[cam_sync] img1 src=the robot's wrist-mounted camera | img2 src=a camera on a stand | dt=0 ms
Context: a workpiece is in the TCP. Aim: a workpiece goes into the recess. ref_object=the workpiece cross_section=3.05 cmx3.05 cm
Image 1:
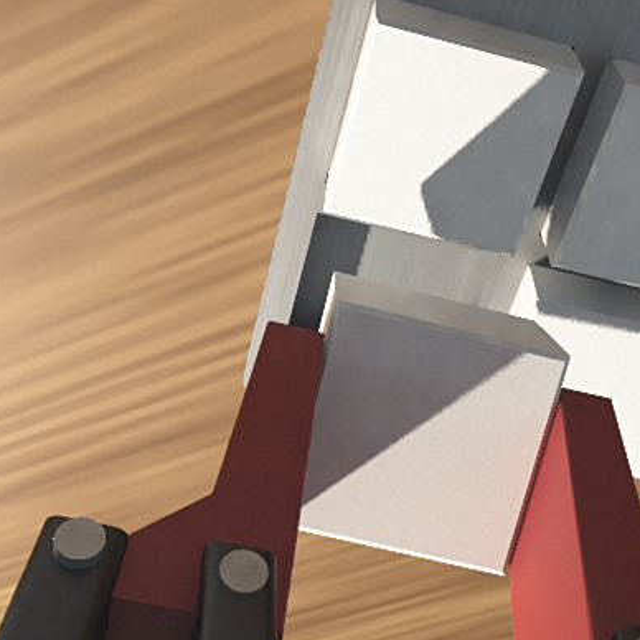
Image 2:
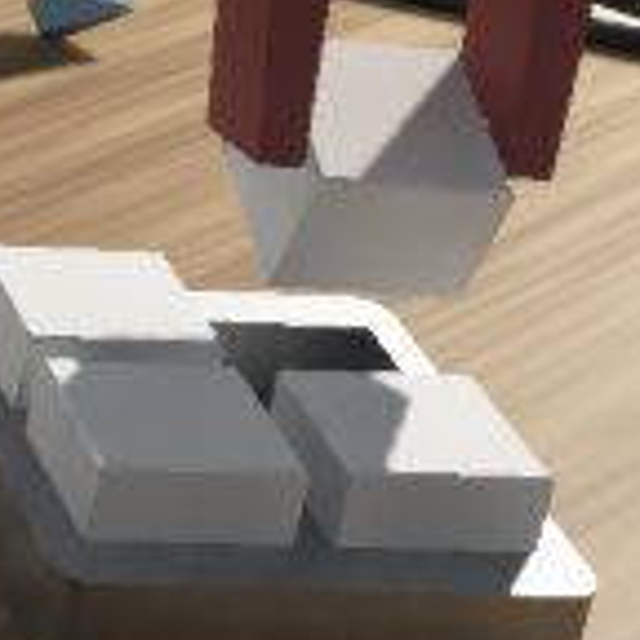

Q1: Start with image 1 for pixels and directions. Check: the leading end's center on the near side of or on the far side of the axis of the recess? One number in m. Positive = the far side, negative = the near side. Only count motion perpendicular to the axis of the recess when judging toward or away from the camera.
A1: -0.002

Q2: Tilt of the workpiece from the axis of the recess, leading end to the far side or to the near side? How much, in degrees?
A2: far side, 19.9°

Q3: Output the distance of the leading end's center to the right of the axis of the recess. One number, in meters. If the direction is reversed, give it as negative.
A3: 0.004

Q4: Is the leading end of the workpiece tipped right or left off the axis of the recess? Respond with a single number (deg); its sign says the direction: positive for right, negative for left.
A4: -3.7

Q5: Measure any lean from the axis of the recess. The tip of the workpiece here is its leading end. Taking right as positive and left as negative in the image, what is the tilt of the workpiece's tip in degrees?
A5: -3.7°
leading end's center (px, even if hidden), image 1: (408, 392)
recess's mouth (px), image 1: (383, 311)
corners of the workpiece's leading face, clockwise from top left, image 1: (337, 276), (527, 323), (475, 502), (291, 459)
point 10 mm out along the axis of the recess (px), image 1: (383, 342)
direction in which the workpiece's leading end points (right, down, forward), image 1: [-0.04, -0.19, 0.98]
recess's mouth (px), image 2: (310, 370)
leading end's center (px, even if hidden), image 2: (336, 221)
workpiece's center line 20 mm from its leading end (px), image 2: (383, 128)
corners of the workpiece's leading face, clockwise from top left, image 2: (223, 145), (400, 160), (452, 299), (269, 286)
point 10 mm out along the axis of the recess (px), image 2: (324, 313)
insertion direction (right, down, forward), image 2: [-0.13, 0.92, 0.37]
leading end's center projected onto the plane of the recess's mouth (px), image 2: (299, 380)
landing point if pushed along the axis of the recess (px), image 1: (405, 299)
